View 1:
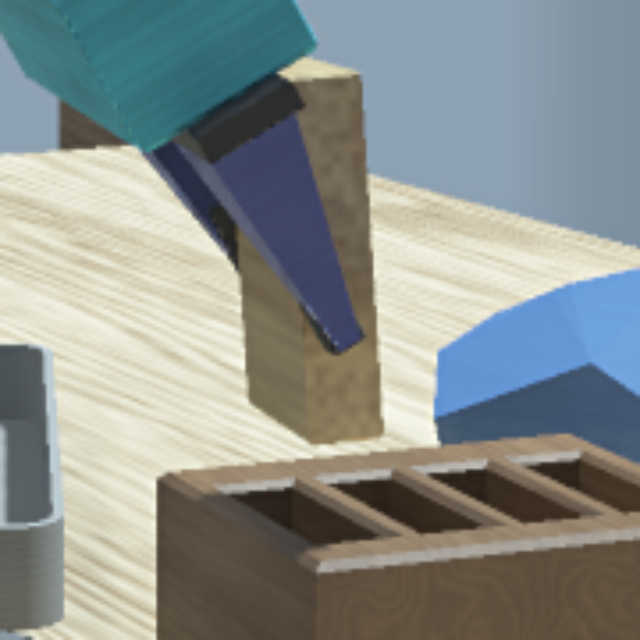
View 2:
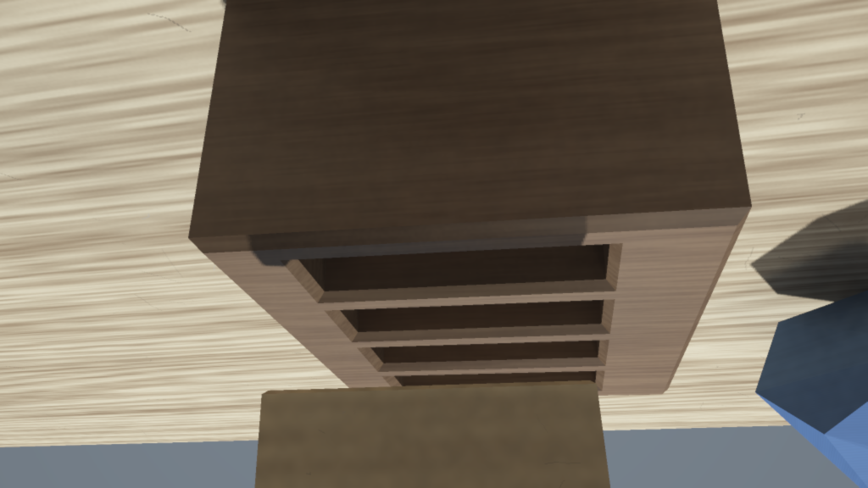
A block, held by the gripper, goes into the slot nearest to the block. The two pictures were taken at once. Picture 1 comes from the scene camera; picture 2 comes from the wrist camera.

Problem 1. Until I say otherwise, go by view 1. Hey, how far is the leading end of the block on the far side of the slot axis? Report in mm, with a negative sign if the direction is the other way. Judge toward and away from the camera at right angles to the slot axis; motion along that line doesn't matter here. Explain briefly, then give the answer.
View 1: tip at (314, 421), slot at (305, 510)
View 2: tip at (429, 399), slot at (454, 276)
Let g be the gap along the axis, d the offset away from view 1's camera, and s the offset to the right in view 1
s ≈ 1.6 mm
In view 1 it looks 17.0 mm out along the axis: 0.97 g + 0.25 d = 17.0
In view 2 it looks -3.4 mm across the axis (right is positive): 0.95 d - 0.3 s = -3.4
Solving: g = 18.3 mm, d = -3.1 mm
=> -3.1

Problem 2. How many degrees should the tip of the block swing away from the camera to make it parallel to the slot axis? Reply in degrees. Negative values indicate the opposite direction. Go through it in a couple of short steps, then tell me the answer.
If it were straight, the block would be seen about 77° from end-on
It's seen about 78° from end-on
Its rear end leans 78 - 77 = 1° further from the camera, so its tip points nearer to the camera
=> 1

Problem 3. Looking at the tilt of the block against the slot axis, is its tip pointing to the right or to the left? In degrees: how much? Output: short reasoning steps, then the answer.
Tip at (314, 421)
50 mm back along its center line: (297, 166)
If it were straight, that would be at (315, 166)
The difference has a component of 18.3 px to the left
At about 5.24 px/mm, that's 18.3 / 5.24 = 3.5 mm
Its rear end leans asin(3.5 / 50) = 4° that way, so its tip points to the right
=> 4° right

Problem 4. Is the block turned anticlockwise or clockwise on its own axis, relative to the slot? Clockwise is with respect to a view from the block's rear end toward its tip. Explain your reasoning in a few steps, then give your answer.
Across its tip, its midline runs from (281, 425) to (346, 418)
Matched to the slot, that would run from (283, 426) to (344, 417)
So it's rolled about 9° clockwise
=> Clockwise
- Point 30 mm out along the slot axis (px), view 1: (306, 359)
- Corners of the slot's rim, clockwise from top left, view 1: (222, 486), (291, 480), (393, 535), (319, 542)
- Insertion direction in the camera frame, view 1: [0.01, 0.99, 0.13]
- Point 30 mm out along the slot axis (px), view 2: (453, 484)
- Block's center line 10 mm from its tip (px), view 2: (432, 471)
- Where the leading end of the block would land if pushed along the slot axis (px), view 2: (432, 277)
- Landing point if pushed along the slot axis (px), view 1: (313, 514)

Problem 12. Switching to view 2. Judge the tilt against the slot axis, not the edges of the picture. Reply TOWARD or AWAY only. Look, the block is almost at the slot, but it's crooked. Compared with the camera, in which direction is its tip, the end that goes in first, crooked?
AWAY

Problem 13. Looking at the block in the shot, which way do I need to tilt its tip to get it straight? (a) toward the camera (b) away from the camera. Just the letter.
a

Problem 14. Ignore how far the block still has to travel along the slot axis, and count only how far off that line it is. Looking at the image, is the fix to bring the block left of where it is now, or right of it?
The fix is to bring it right.
